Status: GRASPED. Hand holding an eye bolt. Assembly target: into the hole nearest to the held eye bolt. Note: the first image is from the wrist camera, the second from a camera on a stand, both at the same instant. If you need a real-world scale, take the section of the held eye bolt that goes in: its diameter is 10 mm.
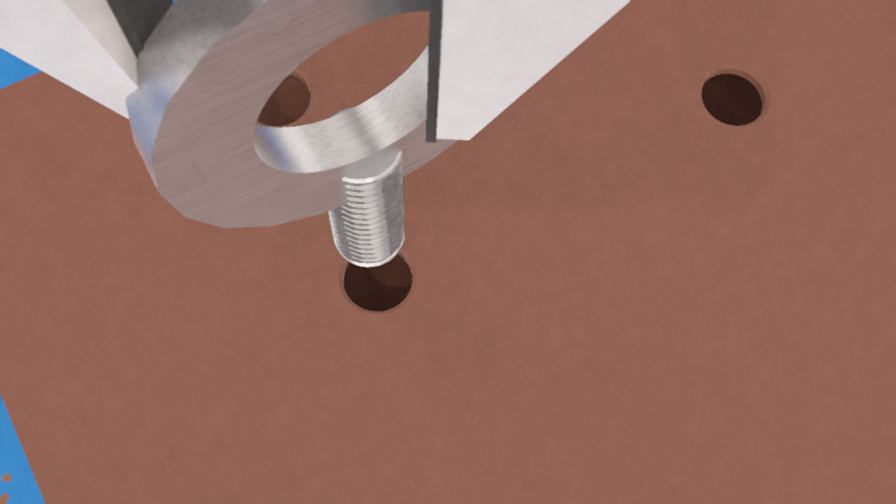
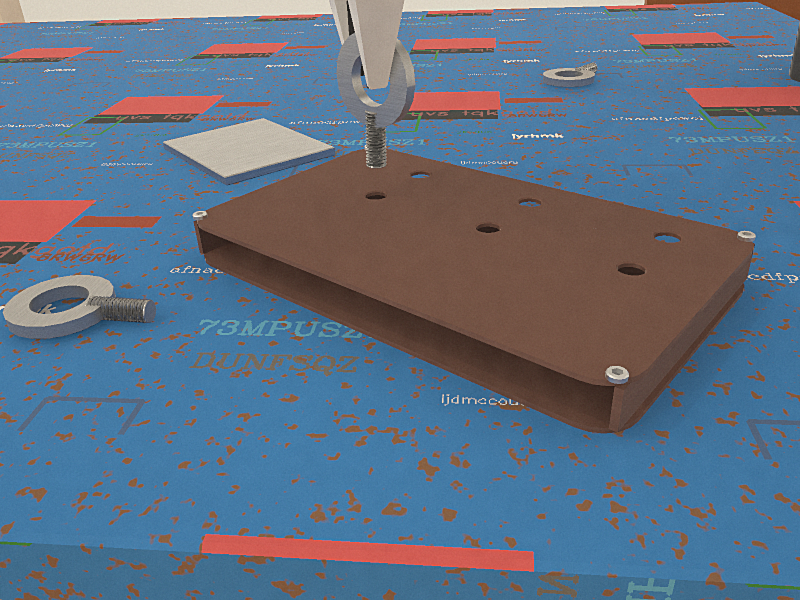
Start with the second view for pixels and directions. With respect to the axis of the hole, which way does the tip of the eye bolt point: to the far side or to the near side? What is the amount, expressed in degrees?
Near side, 1°
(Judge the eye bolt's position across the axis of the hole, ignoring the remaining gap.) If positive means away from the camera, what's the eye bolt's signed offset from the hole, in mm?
+1.1 mm
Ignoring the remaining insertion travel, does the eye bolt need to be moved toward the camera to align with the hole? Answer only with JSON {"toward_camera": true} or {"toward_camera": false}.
{"toward_camera": true}
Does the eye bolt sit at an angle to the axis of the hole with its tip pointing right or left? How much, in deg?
Left, 2°
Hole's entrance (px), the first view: (377, 276)
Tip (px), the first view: (368, 235)
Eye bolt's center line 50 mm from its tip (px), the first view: (346, 18)
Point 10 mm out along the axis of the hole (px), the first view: (375, 255)
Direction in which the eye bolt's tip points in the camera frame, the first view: [-0.04, 0.37, 0.93]
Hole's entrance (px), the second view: (376, 195)
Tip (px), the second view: (376, 165)
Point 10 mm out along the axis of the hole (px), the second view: (374, 175)
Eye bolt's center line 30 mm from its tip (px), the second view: (375, 102)
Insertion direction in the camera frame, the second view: [0.04, 0.86, 0.50]
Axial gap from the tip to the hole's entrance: 14.7 mm
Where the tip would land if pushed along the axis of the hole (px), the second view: (378, 194)
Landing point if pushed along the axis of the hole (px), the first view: (373, 268)
